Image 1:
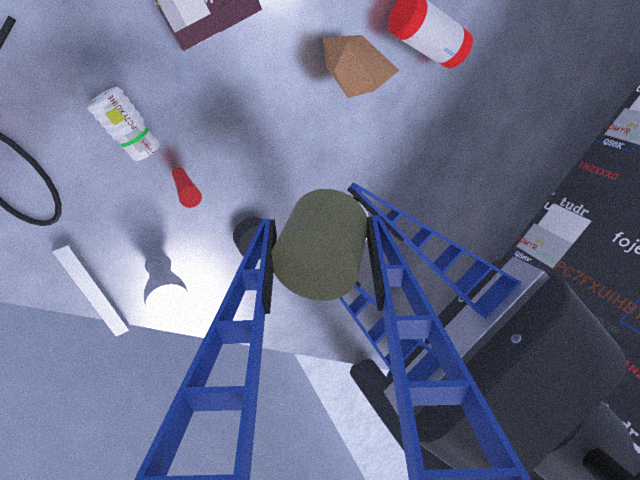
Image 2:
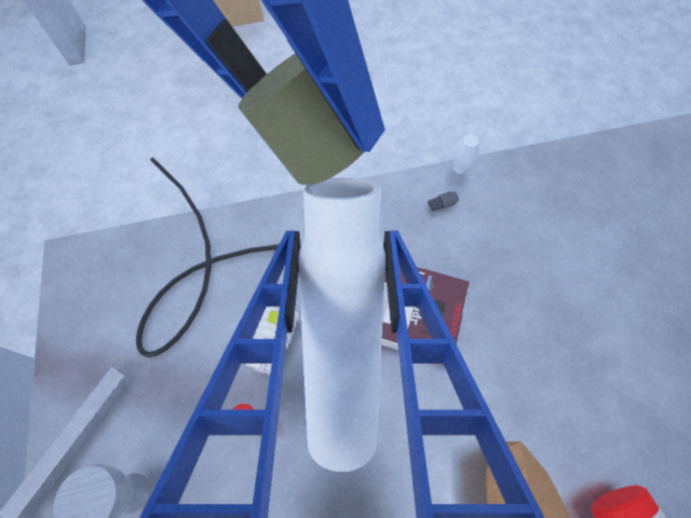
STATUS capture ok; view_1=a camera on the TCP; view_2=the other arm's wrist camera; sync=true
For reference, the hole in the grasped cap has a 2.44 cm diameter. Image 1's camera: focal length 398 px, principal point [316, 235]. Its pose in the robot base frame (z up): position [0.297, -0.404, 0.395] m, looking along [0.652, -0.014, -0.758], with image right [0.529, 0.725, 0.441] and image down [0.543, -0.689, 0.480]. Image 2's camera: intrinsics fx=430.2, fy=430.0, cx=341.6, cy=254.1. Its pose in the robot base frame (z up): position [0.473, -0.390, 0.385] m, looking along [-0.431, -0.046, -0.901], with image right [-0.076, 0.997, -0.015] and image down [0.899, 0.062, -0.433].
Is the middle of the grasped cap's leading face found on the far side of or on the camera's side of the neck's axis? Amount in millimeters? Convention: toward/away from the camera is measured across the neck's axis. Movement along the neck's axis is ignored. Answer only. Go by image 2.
far side, 4.6 mm
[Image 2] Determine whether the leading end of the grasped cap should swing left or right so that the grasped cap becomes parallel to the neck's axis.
left
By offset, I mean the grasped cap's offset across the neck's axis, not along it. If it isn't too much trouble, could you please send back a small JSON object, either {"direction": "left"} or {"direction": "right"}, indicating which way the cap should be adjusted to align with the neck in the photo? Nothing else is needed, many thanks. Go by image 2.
{"direction": "right"}
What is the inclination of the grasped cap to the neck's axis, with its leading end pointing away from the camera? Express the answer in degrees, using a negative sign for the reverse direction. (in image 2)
13.2
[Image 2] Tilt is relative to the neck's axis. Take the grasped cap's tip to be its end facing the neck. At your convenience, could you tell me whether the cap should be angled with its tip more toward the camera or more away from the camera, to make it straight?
Toward
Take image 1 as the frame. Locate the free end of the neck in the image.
[341, 225]
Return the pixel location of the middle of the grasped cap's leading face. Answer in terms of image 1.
[329, 222]
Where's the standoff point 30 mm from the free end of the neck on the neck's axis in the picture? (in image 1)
[346, 229]
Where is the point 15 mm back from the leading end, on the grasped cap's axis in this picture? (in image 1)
[321, 246]
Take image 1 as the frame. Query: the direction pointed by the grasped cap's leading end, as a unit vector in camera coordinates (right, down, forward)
[0.22, -0.58, 0.79]
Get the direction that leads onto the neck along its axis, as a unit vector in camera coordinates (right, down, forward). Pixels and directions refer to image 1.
[0.01, -0.06, 1.00]
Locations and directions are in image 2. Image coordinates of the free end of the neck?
[342, 187]
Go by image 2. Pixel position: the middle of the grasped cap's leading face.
[335, 152]
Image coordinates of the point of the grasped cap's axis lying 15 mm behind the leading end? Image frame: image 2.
[305, 109]
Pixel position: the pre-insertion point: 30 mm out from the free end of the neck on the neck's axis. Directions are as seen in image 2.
[342, 77]
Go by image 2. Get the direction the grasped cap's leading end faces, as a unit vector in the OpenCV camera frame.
[0.53, 0.66, 0.54]
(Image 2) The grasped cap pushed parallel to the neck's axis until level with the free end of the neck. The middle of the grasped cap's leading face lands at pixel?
[335, 183]
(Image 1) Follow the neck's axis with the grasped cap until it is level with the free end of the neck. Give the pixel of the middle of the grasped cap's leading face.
[329, 221]
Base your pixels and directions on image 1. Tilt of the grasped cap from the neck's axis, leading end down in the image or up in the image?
up
